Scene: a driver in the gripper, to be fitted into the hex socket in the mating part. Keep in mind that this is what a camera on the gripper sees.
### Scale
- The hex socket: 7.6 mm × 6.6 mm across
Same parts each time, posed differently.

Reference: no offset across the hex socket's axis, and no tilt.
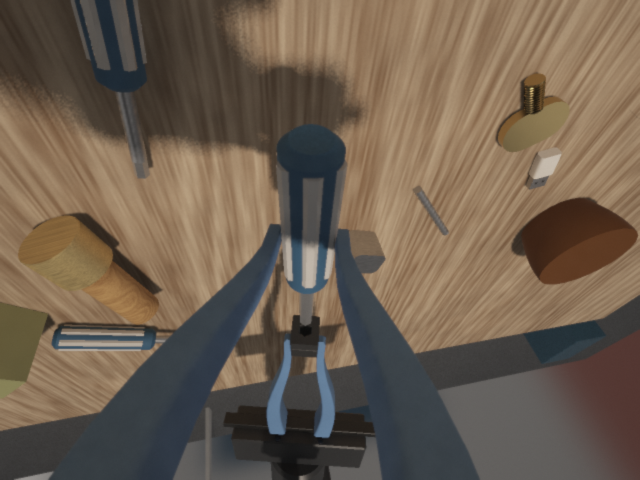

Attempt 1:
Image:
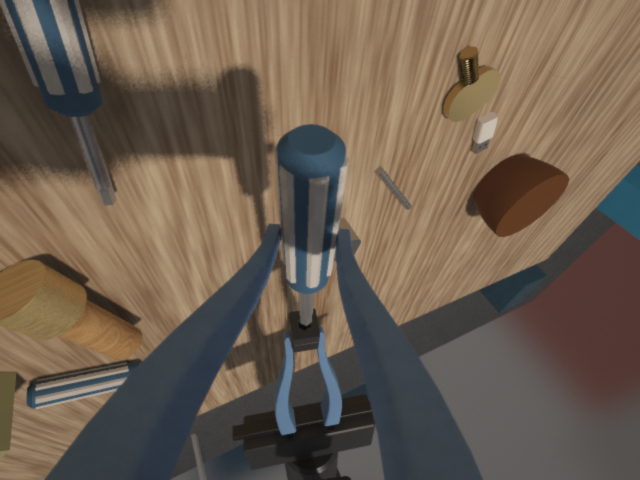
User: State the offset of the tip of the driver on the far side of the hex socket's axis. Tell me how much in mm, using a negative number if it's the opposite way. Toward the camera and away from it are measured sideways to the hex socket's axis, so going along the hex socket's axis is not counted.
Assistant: -3.9
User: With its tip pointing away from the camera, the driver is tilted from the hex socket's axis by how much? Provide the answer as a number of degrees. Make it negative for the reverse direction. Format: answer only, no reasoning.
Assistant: 0
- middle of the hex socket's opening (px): [304, 323]

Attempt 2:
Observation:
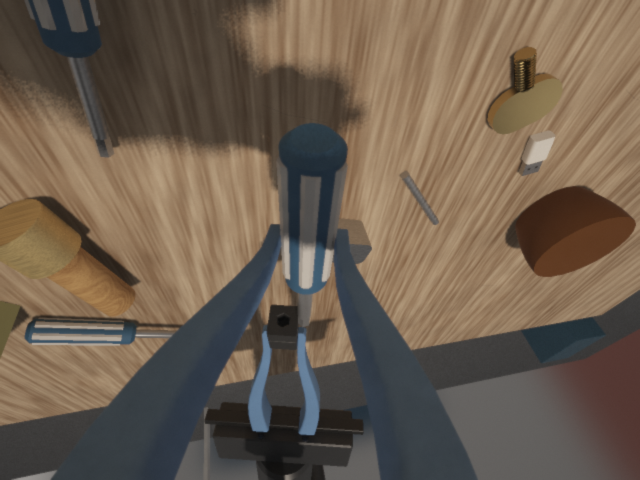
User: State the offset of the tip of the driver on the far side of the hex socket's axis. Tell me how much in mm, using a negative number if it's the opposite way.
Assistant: -2.3
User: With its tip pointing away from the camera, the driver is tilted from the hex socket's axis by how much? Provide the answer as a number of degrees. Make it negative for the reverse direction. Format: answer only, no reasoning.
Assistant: -1
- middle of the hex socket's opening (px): [283, 320]

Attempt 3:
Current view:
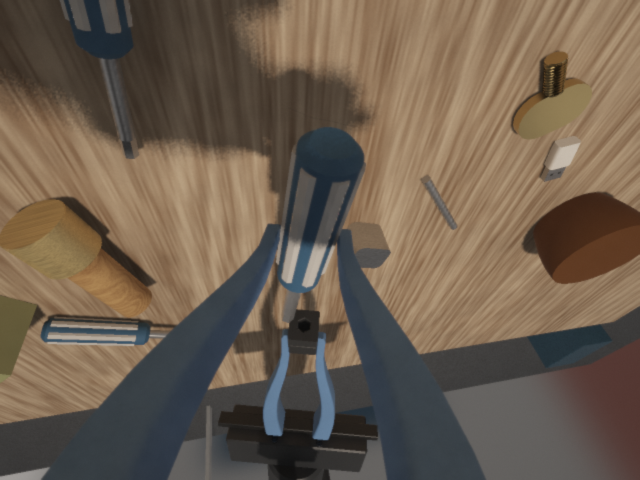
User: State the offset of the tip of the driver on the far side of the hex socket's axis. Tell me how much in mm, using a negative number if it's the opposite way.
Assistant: 4.2
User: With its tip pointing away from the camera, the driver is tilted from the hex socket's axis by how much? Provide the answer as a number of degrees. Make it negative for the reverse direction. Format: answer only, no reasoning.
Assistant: 1
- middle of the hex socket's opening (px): [304, 324]

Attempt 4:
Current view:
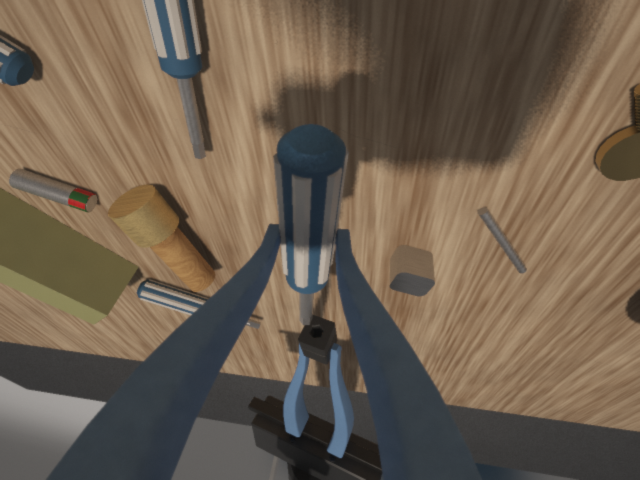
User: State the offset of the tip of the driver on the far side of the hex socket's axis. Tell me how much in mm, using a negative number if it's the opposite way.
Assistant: 3.6
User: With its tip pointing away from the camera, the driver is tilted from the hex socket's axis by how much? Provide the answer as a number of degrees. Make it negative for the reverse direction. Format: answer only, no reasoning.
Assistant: 5
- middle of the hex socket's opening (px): [316, 331]

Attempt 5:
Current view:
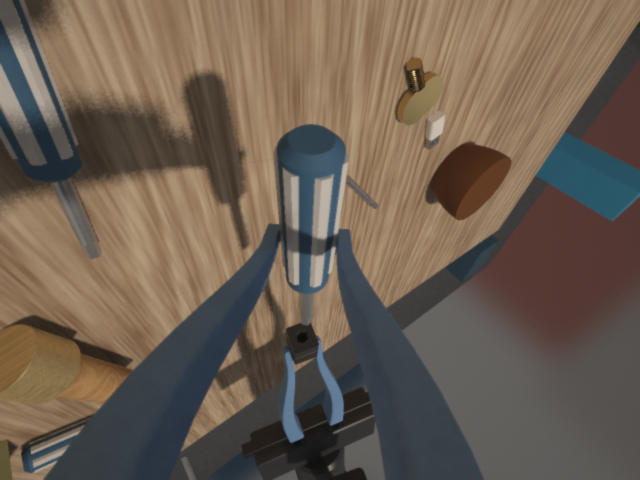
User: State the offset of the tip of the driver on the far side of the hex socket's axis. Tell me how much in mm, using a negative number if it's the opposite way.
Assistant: -1.2
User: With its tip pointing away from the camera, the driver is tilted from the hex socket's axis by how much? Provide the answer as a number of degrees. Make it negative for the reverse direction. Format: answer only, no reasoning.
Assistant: 0
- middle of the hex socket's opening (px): [302, 336]
